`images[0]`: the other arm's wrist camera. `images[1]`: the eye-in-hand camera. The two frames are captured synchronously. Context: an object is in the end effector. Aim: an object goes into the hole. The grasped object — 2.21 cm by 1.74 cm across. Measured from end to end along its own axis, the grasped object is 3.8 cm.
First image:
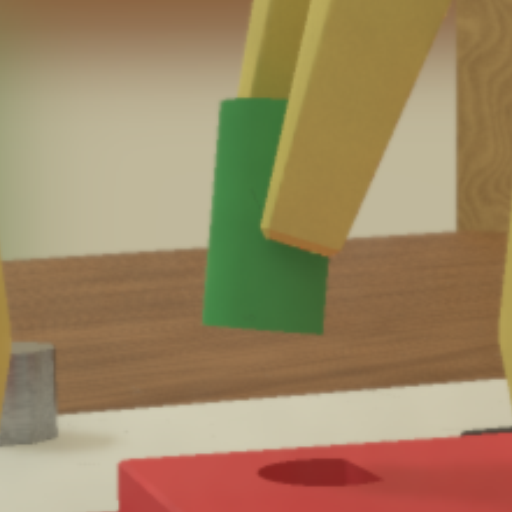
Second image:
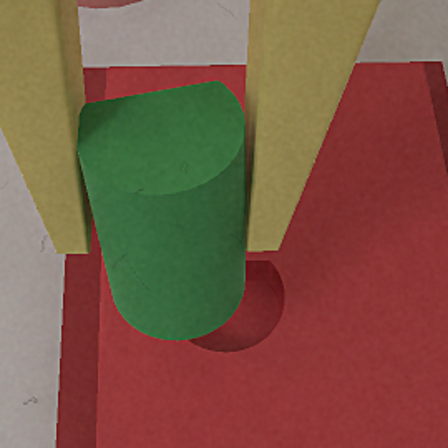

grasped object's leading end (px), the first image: (265, 329)
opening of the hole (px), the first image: (325, 471)
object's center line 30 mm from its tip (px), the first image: (279, 156)
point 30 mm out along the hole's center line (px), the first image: (324, 295)
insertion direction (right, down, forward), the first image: [0.01, 1.00, 0.09]
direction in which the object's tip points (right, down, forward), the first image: [-0.08, 1.00, 0.00]
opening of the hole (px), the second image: (223, 293)
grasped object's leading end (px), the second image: (177, 279)
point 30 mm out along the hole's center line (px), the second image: (232, 220)
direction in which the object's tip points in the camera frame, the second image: [0.07, 0.61, 0.79]
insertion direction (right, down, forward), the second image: [0.01, 0.51, 0.86]
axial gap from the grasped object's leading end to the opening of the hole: 23.7 mm
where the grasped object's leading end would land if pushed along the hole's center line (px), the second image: (177, 331)
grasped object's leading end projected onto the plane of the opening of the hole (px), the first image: (267, 465)
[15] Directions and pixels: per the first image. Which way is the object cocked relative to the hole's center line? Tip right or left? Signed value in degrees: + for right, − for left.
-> -5
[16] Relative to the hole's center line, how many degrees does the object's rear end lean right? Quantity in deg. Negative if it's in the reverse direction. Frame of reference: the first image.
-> +5
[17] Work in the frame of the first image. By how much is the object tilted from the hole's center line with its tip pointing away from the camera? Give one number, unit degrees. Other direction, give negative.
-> -6
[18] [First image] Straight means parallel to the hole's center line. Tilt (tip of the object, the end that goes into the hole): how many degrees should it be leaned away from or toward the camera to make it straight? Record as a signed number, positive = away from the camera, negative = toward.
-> 6°
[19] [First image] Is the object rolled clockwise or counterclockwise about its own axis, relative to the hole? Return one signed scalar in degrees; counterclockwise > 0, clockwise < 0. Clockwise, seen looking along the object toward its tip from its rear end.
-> +9
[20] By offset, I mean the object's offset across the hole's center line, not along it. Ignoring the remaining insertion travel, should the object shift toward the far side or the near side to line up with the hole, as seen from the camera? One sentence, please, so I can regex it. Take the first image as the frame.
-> It should shift toward the near side.
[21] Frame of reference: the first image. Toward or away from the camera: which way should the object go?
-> Toward the camera
